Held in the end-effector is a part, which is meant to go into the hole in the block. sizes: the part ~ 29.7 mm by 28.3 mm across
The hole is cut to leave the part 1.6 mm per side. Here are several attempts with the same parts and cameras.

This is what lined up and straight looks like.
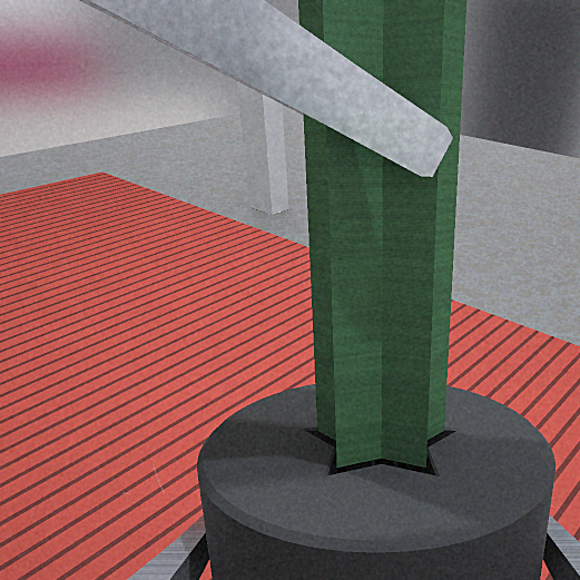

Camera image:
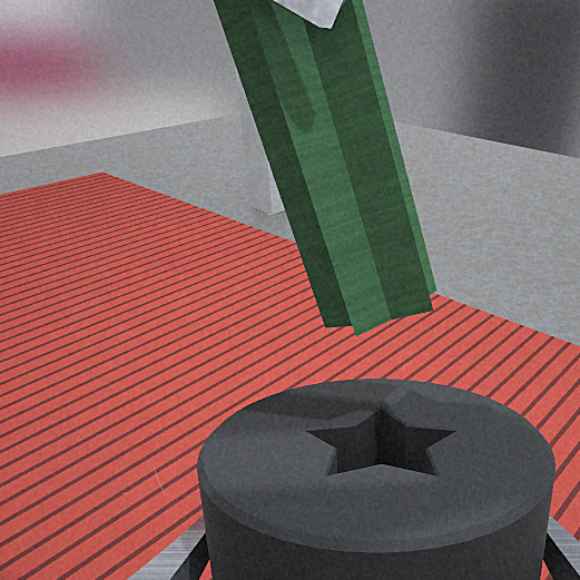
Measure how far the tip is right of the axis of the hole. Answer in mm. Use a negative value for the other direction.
0.7
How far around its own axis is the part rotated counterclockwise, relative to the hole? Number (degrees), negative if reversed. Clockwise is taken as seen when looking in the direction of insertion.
10
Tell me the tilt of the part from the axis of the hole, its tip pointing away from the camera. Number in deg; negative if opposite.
0
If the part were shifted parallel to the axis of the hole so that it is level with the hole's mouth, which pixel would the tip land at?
(384, 404)

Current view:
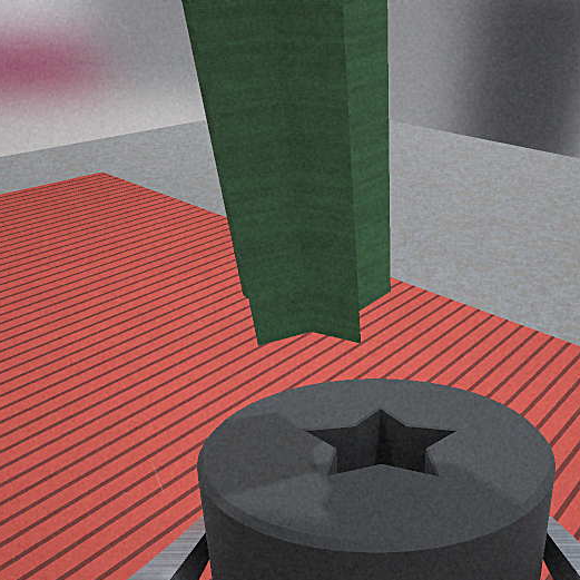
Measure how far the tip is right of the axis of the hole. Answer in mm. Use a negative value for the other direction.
-13.3
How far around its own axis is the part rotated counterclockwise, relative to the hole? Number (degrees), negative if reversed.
0
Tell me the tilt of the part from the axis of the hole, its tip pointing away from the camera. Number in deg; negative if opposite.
19
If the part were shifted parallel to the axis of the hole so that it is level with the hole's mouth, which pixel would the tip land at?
(321, 452)

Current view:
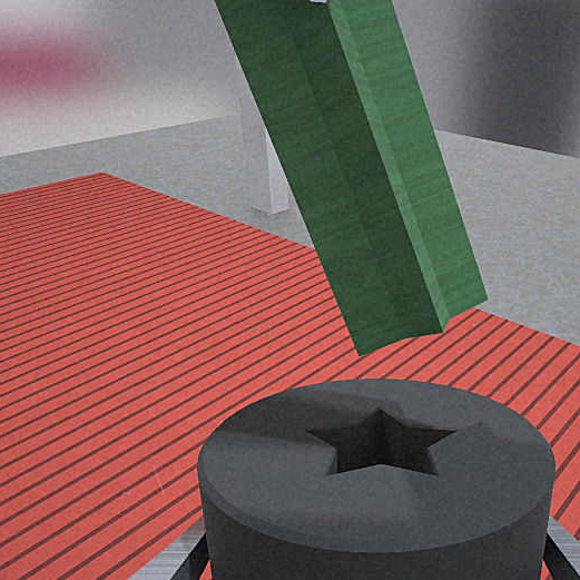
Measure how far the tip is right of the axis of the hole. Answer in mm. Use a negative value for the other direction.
7.6
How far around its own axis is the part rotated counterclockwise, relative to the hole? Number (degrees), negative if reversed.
-20
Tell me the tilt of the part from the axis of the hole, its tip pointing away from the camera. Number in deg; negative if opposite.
-4
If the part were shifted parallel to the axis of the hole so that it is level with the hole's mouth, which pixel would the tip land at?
(414, 435)

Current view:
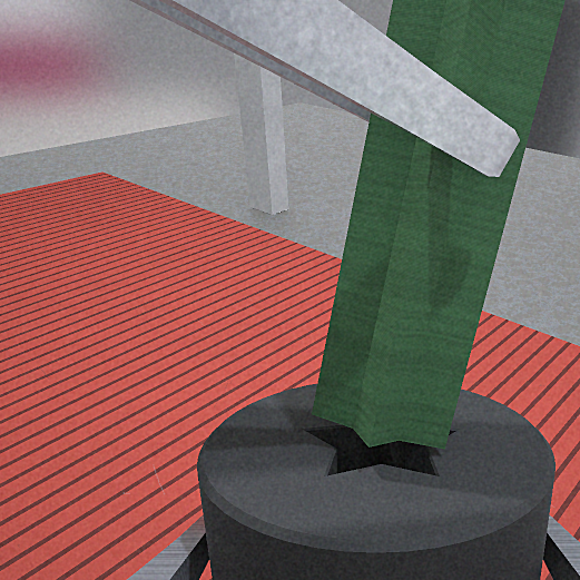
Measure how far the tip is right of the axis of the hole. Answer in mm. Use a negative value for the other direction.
-0.1
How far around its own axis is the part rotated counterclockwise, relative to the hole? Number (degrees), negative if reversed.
26
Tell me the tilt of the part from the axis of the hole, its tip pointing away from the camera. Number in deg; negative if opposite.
-7
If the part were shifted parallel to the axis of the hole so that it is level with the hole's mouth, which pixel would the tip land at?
(380, 440)
